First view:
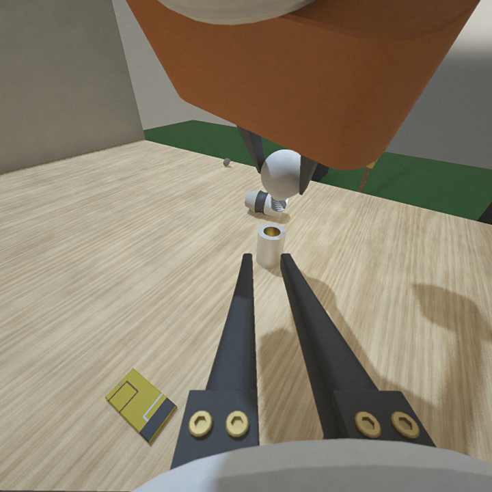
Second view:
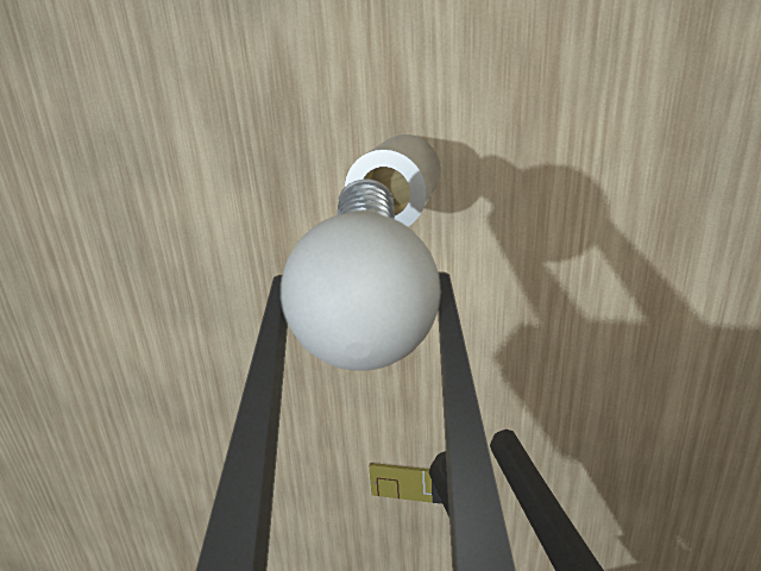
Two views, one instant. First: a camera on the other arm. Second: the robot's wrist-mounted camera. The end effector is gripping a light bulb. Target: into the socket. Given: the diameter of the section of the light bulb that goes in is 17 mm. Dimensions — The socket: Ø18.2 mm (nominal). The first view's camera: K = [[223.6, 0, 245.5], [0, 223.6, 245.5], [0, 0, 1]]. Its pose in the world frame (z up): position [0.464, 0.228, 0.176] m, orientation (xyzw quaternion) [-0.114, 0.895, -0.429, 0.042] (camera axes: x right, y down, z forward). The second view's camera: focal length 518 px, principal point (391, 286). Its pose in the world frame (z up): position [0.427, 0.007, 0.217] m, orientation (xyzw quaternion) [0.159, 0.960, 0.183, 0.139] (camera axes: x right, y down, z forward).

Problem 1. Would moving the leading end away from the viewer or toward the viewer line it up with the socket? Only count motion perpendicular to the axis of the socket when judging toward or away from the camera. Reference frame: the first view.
Toward

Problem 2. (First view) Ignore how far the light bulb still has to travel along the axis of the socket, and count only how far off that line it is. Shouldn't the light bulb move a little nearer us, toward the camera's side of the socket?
Yes

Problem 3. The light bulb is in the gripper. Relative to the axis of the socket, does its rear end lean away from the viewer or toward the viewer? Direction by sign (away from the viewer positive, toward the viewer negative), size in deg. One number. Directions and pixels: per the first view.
-22

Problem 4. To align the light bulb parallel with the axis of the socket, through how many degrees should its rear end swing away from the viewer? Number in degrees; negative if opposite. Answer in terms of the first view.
22

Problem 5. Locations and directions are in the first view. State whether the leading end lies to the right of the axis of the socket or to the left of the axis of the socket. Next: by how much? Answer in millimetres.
Right, 3 mm

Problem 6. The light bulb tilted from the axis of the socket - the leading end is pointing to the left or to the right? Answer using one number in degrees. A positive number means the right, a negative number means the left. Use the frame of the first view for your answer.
-3

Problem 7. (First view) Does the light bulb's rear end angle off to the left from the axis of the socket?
No
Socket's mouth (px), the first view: (272, 231)
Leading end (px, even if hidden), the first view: (277, 205)
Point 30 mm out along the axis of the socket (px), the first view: (274, 206)
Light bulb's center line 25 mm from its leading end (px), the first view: (281, 187)
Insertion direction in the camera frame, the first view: [-0.02, 0.78, 0.63]
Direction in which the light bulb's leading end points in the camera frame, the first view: [0.00, 0.49, 0.87]
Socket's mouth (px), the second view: (384, 192)
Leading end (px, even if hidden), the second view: (366, 202)
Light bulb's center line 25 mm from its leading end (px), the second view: (363, 254)
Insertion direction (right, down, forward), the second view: [0.21, -0.40, 0.89]
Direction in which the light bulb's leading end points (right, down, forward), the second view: [0.00, -0.67, 0.74]
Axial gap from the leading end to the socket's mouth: 29 mm
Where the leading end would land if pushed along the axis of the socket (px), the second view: (387, 181)
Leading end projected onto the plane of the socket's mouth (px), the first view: (274, 230)

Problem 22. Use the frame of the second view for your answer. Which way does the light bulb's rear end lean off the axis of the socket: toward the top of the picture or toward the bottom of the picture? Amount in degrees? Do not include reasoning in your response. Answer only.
Down, 18 deg
